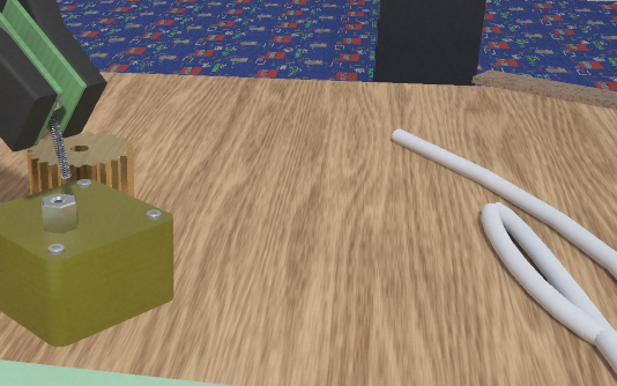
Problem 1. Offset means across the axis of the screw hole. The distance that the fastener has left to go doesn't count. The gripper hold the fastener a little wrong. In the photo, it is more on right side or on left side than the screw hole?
Right side

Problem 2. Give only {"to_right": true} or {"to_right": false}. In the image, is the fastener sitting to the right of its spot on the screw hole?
{"to_right": true}

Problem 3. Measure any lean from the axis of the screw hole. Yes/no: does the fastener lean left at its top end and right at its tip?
yes

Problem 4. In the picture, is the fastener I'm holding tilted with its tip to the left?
No

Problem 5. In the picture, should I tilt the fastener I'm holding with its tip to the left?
Yes

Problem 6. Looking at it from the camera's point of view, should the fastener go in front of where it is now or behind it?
behind

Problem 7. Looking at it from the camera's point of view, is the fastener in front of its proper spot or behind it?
front

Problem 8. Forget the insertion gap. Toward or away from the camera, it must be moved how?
Away from the camera
